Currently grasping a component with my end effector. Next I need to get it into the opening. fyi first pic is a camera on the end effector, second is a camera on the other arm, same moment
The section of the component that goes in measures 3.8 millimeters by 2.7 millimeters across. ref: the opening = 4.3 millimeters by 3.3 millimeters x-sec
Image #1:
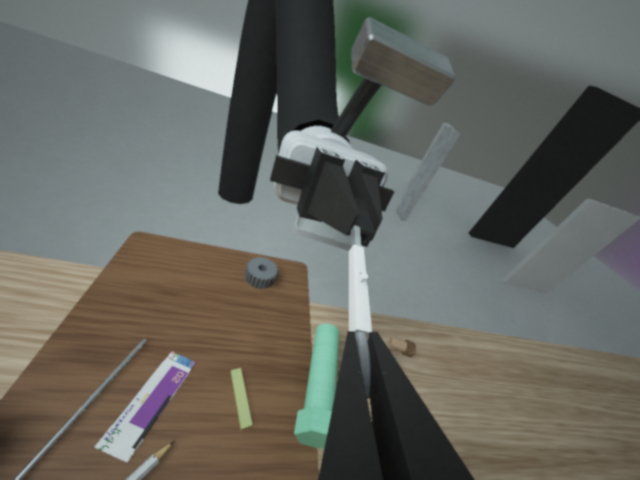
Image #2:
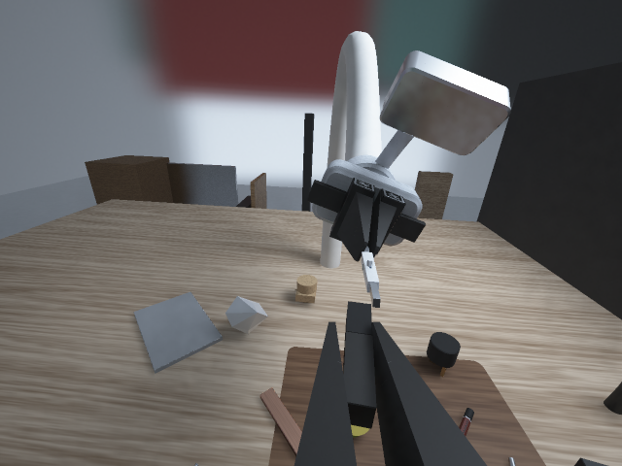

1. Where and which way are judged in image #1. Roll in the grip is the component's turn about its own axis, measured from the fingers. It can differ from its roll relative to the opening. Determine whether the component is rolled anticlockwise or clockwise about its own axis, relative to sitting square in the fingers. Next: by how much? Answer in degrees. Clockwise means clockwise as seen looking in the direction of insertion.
Can't tell exactly from this view: probably between 34.0 degrees clockwise and 6.0 degrees clockwise. A closer look or another angle would help.

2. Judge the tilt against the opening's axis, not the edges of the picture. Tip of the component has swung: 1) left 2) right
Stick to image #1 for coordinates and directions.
2

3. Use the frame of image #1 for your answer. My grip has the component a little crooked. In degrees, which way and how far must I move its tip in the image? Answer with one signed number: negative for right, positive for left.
6.5°

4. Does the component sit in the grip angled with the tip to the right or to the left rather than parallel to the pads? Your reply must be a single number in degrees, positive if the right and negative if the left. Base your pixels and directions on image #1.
+2.9

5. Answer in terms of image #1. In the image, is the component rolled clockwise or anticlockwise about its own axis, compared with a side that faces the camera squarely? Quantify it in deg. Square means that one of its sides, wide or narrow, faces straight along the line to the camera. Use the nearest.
Can't tell exactly from this view: somewhere between 43.0 degrees clockwise and 6.0 degrees clockwise. I'd look again from closer, or from another side.

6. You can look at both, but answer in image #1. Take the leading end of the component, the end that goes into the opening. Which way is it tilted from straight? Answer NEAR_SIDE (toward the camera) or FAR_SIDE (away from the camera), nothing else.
NEAR_SIDE

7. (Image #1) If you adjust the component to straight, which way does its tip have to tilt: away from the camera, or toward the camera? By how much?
Away from the camera, 11.8 degrees

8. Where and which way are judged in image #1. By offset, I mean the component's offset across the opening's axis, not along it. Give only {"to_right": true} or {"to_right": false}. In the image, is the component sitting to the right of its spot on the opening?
{"to_right": false}

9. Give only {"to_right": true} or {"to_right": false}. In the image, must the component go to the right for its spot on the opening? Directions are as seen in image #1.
{"to_right": true}

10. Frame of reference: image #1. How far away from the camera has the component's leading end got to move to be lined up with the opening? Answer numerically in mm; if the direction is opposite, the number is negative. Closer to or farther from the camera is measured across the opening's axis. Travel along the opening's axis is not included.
+7

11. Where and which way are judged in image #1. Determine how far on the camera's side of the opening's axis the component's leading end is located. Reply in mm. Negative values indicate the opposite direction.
+7

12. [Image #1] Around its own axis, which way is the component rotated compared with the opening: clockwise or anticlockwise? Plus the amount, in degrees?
Unclear from this view: probably between 10.0 degrees clockwise and 18.0 degrees anticlockwise. I'd look again from closer, or from another side.
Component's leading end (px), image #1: (355, 228)
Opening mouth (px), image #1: (363, 238)
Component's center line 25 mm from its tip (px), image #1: (357, 269)
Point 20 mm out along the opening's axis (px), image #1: (369, 262)
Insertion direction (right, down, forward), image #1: [0.01, -0.54, 0.84]
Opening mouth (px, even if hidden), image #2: (358, 311)
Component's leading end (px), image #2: (376, 303)
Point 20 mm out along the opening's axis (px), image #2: (358, 279)
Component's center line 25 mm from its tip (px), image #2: (370, 276)
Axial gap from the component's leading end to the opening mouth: 1 mm
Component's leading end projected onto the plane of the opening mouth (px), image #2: (376, 305)
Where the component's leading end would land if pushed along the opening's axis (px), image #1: (355, 227)

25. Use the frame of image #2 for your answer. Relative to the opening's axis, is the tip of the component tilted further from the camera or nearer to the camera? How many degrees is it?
13.1 degrees nearer

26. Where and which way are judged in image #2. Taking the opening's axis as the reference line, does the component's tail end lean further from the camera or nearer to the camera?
Further
